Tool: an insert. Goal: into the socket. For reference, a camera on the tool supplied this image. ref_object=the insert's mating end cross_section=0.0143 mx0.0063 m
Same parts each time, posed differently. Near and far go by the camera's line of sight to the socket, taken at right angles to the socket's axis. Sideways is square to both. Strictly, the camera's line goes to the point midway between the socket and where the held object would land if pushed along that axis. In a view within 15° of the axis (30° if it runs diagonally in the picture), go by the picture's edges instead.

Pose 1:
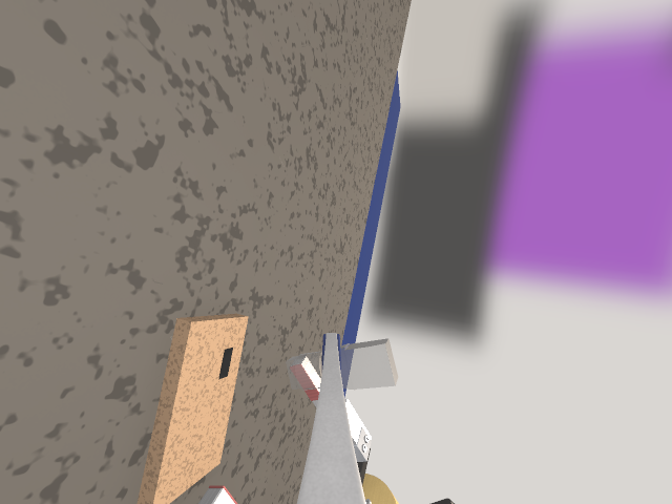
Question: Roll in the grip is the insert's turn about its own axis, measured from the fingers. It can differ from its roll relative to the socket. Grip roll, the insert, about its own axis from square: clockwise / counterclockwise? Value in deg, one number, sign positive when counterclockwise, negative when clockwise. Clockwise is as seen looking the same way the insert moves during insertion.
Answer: -18
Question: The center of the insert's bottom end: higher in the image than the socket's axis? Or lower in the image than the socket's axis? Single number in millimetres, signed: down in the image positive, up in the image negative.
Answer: -5
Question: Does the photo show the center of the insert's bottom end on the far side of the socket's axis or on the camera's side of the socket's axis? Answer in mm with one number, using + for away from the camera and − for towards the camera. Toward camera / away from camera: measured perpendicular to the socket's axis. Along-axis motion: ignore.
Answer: +13
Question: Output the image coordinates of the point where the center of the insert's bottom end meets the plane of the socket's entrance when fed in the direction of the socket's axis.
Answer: x=242, y=358

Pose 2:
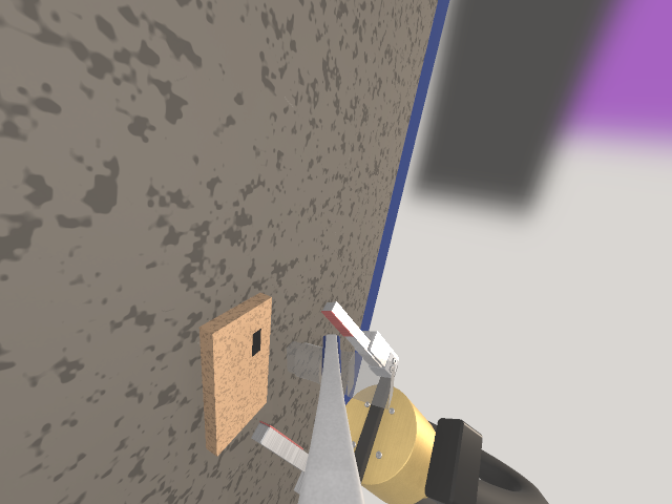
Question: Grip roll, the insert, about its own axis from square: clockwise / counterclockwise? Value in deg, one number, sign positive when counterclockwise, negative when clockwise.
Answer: -1
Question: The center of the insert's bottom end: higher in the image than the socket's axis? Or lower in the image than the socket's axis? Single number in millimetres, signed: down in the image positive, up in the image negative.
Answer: -1
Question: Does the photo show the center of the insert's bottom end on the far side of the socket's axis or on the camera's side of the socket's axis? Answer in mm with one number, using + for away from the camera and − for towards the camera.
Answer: +1
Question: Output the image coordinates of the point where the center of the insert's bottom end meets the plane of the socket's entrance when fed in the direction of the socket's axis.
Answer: x=258, y=341

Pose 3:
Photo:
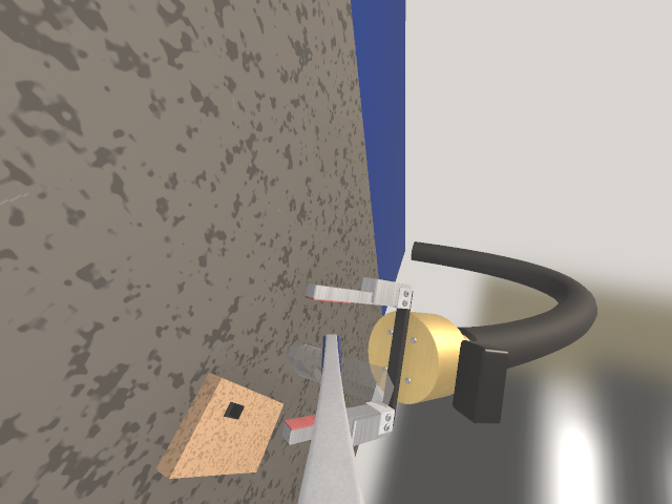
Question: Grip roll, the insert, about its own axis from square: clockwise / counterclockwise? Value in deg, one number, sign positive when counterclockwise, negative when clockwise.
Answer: +29
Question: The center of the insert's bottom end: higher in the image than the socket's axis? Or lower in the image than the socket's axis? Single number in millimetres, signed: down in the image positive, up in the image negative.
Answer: -34
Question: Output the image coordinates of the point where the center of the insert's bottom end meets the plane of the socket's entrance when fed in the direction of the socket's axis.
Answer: x=261, y=345

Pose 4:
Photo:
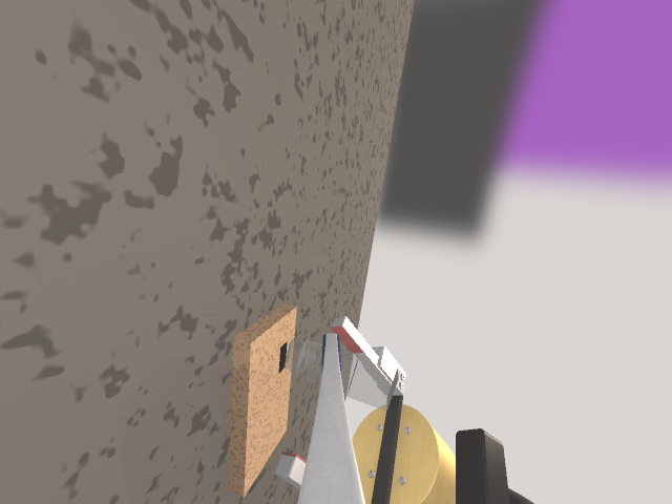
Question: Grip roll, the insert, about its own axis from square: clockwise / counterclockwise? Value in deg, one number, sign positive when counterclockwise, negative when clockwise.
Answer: -5
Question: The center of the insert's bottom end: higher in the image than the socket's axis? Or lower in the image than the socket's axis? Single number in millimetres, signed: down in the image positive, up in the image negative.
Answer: -3
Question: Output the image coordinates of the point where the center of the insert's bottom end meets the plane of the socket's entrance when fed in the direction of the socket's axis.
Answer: x=284, y=351

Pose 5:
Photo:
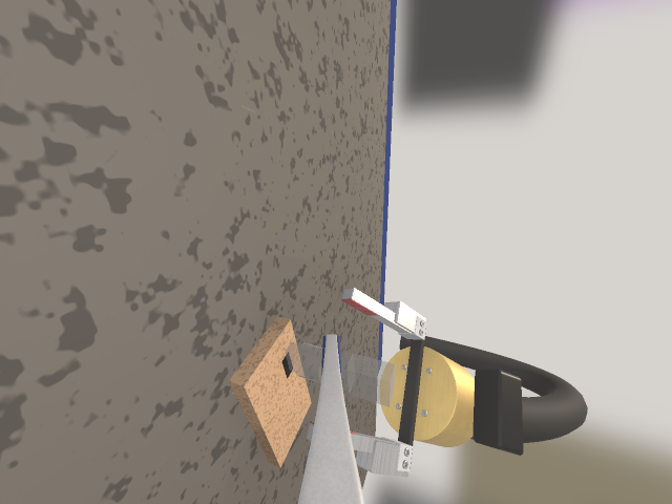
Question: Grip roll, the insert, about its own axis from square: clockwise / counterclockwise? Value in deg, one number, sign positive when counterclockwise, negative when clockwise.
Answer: +14
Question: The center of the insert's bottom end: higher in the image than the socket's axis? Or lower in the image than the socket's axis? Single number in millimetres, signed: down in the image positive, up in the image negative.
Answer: -5
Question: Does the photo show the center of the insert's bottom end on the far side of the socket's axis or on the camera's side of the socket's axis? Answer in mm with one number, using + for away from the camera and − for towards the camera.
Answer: -7
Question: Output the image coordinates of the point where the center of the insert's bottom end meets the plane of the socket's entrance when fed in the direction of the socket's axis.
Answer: x=284, y=354
